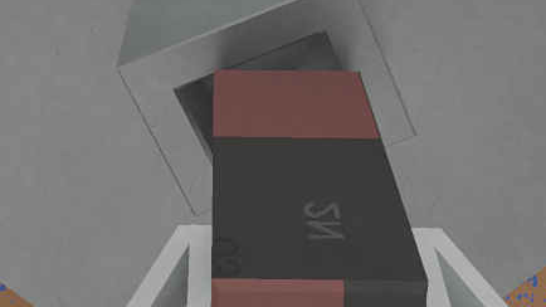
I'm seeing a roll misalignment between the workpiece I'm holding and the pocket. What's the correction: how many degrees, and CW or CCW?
24° CCW

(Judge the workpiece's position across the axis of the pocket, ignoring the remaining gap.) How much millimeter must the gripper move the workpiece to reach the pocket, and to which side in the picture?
2.5 mm to the left

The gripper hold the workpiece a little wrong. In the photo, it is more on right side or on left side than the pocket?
Right side
